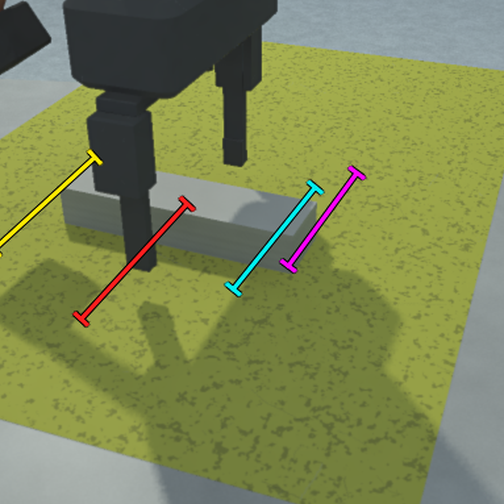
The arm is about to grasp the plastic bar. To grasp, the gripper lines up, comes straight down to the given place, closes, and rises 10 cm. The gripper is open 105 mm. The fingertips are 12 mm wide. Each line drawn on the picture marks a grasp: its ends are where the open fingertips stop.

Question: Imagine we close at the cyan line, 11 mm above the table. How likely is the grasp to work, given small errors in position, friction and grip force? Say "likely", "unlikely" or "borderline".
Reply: likely
